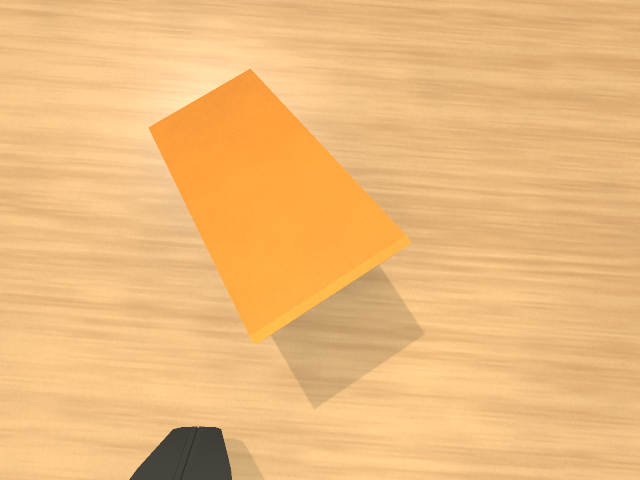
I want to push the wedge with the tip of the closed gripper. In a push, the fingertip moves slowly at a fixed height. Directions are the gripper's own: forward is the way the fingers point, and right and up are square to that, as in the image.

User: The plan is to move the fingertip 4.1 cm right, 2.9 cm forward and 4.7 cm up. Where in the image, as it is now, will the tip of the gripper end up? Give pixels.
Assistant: (349, 229)

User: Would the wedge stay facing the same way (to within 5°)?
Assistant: No.
